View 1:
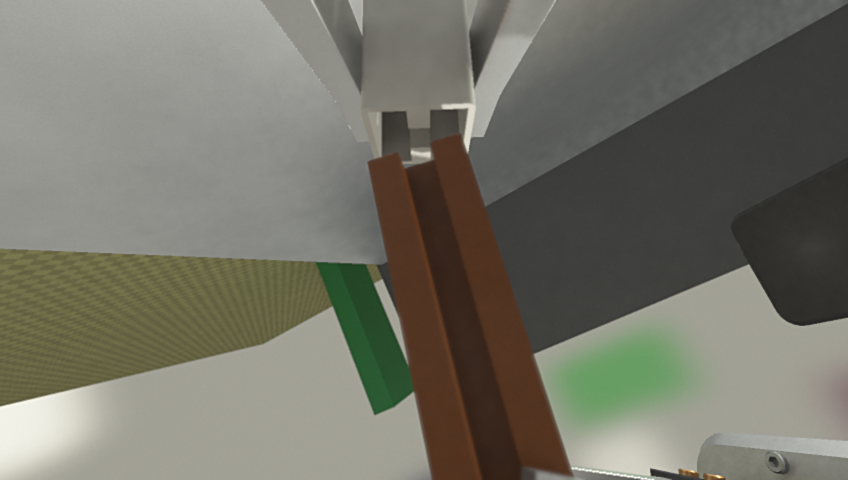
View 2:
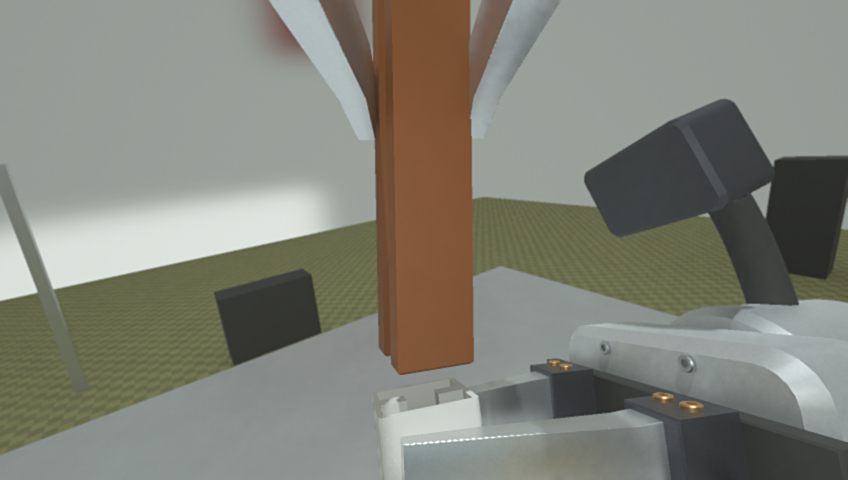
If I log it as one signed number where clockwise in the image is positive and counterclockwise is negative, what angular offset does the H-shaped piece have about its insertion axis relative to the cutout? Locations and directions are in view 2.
-8°

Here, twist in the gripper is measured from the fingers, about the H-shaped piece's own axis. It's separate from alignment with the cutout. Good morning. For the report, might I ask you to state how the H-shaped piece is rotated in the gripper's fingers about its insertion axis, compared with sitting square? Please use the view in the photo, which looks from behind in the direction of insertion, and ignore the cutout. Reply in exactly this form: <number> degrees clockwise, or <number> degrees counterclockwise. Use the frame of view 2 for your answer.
21 degrees counterclockwise

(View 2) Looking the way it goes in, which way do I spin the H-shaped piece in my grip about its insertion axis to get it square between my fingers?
Clockwise

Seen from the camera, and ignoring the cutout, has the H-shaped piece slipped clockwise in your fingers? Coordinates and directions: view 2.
No

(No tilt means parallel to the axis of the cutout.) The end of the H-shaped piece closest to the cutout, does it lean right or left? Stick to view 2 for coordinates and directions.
It leans left.

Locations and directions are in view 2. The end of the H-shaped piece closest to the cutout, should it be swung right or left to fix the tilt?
It should be swung right.

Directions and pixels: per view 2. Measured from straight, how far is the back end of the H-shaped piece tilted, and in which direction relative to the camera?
10°, toward the camera

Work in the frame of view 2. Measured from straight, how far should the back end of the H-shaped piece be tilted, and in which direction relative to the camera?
10°, away from the camera

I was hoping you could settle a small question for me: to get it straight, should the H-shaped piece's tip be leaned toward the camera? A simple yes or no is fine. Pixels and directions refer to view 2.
Yes

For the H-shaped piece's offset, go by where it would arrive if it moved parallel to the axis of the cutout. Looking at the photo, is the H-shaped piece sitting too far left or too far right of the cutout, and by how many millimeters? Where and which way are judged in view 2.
Too far right, 2 mm

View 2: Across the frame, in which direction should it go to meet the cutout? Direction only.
left

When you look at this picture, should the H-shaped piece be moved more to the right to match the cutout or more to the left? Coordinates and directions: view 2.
left
